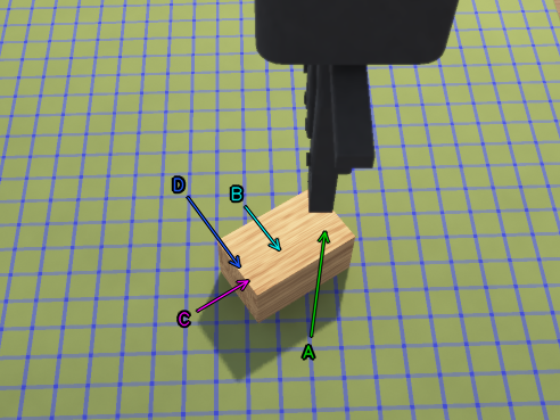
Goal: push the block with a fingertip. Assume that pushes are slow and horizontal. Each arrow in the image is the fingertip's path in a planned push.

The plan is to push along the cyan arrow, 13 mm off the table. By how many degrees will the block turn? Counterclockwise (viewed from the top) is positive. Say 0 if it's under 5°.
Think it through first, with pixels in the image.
The push goes from (245, 206) to (278, 249).
In the image, it goes mostly down.
The center of mass is at (285, 254). Projected to the push's height, it's at (285, 259).
The push's line passes through the center of mass.
Pushing down, through the center of mass, slides it with almost no turn.
Answer: 0
